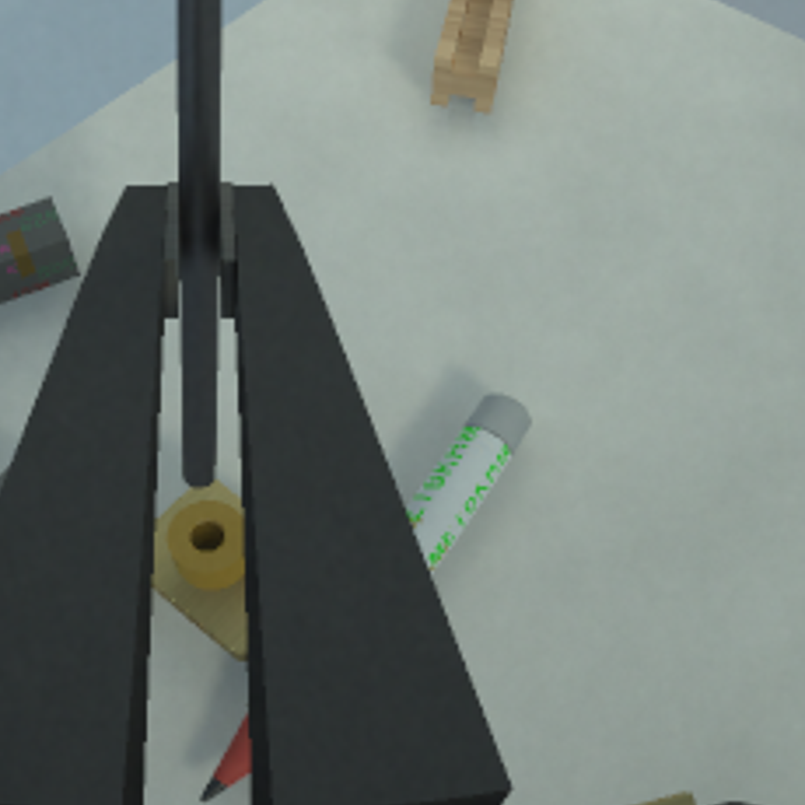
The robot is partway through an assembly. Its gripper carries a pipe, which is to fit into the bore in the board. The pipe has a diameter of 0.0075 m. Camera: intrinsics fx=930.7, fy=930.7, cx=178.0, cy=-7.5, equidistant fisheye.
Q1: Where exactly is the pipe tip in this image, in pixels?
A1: (199, 476)

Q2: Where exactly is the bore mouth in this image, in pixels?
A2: (207, 535)

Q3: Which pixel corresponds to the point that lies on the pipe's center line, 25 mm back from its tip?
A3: (199, 400)

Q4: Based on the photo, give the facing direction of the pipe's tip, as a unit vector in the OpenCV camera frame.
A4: [0.01, 0.94, 0.33]

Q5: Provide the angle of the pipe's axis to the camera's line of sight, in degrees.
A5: 40.8°

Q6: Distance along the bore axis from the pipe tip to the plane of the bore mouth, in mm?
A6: Can't tell exactly from this far: about 10 to 36 mm. A closer look would settle it.

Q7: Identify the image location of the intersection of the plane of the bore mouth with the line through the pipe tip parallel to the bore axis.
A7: (209, 516)

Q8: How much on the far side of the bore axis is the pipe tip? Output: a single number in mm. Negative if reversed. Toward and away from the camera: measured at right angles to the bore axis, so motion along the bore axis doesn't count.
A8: 5

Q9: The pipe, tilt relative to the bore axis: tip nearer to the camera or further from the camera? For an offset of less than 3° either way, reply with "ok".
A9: nearer

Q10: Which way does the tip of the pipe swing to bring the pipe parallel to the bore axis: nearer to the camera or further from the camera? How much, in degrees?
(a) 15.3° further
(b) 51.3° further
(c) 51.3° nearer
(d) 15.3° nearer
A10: a

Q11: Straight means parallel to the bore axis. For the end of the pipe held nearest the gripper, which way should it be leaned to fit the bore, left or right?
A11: left

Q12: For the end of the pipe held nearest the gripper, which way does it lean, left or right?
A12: right
